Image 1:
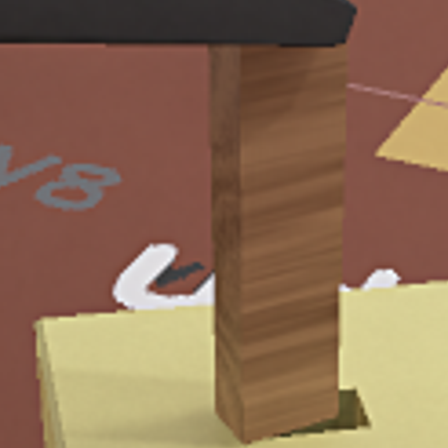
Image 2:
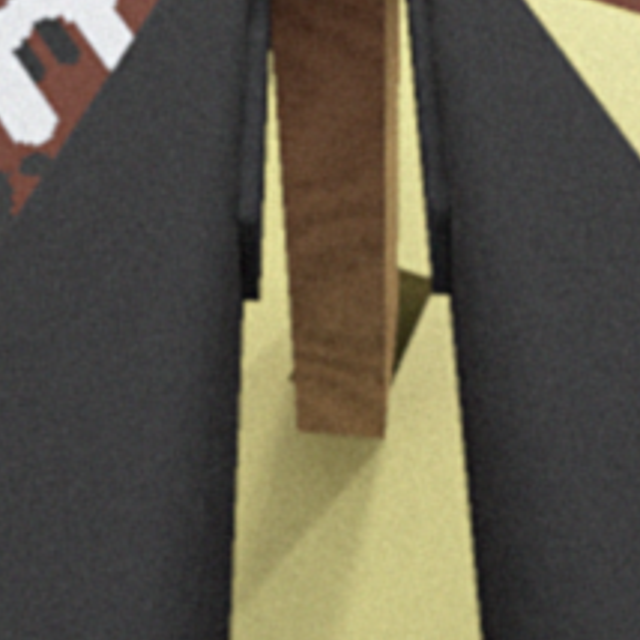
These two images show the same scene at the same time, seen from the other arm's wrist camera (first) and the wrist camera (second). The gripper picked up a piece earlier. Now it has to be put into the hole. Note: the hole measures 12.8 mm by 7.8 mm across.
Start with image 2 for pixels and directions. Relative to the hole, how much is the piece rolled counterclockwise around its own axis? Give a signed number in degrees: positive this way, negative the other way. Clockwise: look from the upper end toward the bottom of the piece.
+16.9
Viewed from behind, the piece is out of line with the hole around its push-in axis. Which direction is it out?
Counterclockwise
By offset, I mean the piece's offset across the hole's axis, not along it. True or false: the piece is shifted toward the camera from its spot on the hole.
True
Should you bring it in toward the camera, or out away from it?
Out away from it
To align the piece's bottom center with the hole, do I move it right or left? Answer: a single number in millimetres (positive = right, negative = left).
+1
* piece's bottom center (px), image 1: (276, 417)
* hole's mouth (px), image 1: (308, 413)
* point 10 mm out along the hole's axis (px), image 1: (310, 338)
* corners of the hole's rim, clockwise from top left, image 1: (246, 400), (356, 388), (372, 427), (259, 439)
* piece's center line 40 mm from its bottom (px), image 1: (278, 87)
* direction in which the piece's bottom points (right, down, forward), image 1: [-0.06, 0.80, 0.59]
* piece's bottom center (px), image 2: (348, 368)
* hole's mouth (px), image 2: (363, 329)
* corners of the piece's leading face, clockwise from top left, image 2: (313, 299), (397, 305), (385, 441), (297, 433)
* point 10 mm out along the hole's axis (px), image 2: (362, 261)
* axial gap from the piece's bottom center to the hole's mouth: 0 mm
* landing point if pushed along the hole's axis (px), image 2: (348, 369)
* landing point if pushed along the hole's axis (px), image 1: (276, 418)
